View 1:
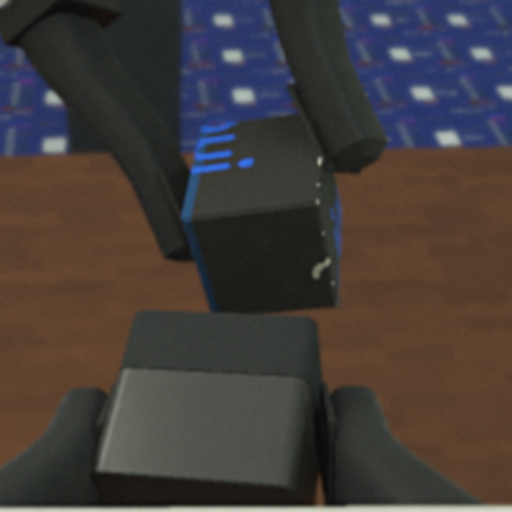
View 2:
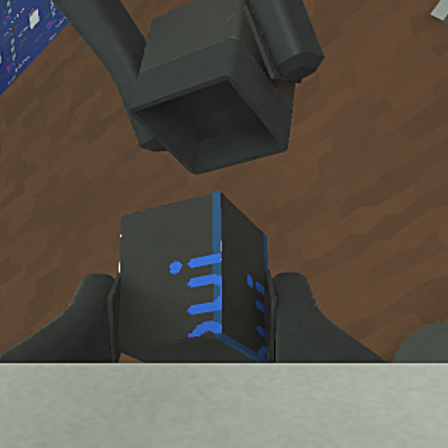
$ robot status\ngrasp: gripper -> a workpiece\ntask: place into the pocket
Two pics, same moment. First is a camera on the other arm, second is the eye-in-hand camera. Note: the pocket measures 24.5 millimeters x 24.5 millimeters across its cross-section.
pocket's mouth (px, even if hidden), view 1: (234, 368)
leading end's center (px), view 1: (261, 265)
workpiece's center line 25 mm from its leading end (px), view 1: (272, 182)
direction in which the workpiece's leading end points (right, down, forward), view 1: [-0.10, 0.70, -0.71]
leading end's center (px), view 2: (195, 224)
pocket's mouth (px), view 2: (209, 130)
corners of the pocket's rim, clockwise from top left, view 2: (134, 112), (227, 79), (283, 148), (194, 171)
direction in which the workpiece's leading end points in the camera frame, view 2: [0.01, -0.93, 0.37]
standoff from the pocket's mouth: 23.4 mm
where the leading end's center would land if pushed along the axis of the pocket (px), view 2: (211, 136)
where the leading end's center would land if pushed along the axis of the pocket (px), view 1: (241, 376)

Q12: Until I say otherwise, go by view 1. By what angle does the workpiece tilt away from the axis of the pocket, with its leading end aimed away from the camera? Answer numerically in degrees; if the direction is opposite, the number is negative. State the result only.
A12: -9

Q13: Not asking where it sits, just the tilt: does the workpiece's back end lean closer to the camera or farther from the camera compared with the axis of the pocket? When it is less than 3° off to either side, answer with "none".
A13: farther

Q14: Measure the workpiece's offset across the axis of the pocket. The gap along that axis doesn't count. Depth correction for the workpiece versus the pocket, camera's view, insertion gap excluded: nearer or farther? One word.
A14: nearer

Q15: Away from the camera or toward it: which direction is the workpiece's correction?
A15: Toward the camera.

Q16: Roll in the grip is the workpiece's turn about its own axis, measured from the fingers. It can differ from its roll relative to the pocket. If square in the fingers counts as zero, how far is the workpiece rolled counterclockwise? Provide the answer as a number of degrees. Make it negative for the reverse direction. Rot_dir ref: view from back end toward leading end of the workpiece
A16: 26

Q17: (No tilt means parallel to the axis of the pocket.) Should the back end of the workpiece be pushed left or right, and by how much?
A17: Right, 2°

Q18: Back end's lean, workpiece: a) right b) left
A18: b

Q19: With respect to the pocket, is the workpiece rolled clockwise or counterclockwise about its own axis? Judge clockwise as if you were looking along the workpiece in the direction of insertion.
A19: clockwise
